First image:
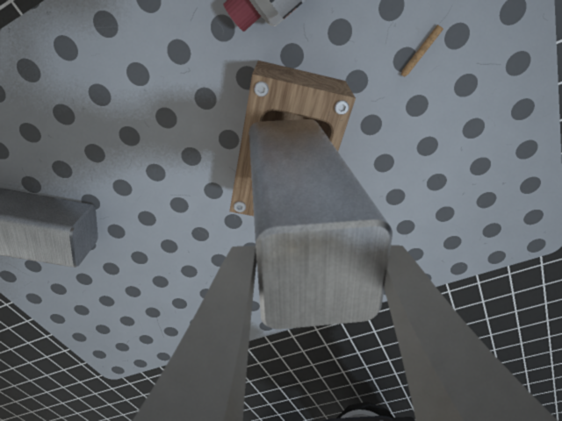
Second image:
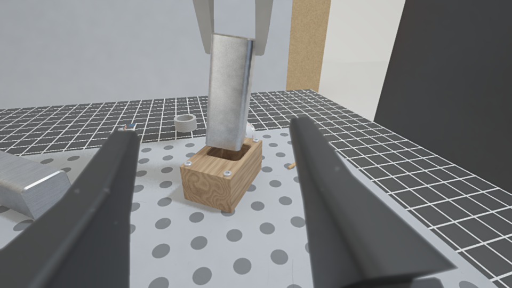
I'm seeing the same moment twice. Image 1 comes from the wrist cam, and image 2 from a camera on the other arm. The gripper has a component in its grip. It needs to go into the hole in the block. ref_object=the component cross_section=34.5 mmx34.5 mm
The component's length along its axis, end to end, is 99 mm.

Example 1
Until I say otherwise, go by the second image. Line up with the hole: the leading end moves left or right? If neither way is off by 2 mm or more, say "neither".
right

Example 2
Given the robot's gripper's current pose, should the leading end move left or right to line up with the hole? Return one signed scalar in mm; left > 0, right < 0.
-3.1
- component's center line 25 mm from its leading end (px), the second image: (228,118)
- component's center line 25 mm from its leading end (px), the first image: (290,172)
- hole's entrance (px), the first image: (291,149)
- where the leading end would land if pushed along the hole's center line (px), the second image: (226,148)
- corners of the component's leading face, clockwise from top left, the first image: (250,123), (316,120), (315,180), (255,184)
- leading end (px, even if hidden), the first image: (284,153)

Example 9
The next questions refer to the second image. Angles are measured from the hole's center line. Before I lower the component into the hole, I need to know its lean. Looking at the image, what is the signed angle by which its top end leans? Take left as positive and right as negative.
-7°

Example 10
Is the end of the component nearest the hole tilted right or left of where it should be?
left
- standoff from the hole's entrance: 7.4 mm

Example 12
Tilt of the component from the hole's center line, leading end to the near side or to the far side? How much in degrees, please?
near side, 2°

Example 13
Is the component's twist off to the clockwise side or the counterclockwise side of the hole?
counterclockwise

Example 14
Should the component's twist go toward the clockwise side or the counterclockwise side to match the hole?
clockwise
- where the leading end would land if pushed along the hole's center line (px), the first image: (284,148)

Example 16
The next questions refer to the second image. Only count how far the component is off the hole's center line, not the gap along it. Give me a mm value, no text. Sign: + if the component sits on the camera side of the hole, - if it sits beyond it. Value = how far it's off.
-1.7
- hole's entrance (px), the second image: (229,149)
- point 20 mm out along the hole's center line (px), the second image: (228,131)
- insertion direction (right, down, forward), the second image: [-0.01, 0.88, 0.47]
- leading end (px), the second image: (225,142)
